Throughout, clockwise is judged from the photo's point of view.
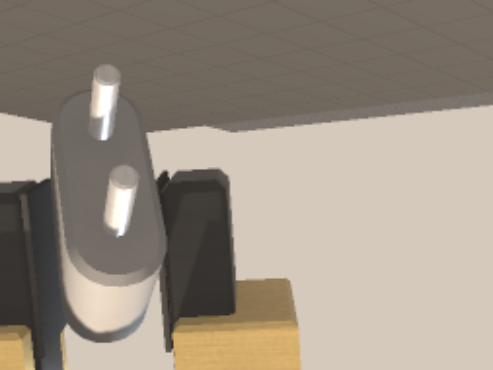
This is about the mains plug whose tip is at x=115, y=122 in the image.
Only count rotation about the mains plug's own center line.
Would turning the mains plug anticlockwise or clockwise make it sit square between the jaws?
clockwise

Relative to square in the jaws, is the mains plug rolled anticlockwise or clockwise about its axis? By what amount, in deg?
anticlockwise, 10.2 degrees
